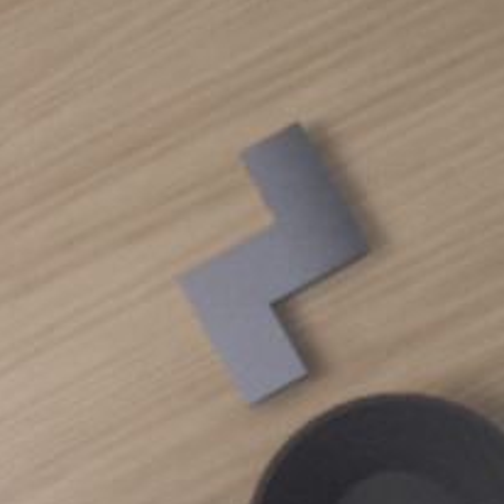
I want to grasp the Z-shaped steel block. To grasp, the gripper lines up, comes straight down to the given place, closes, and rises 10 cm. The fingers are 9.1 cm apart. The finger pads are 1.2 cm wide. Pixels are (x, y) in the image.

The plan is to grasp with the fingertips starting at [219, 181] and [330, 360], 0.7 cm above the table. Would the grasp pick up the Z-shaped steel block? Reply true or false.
true
